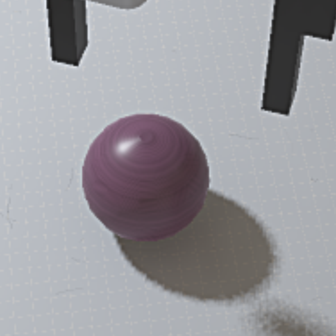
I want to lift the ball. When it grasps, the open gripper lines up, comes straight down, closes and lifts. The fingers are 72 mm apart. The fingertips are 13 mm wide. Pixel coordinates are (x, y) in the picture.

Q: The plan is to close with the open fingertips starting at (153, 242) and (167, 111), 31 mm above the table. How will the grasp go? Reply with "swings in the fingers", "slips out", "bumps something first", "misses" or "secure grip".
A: secure grip
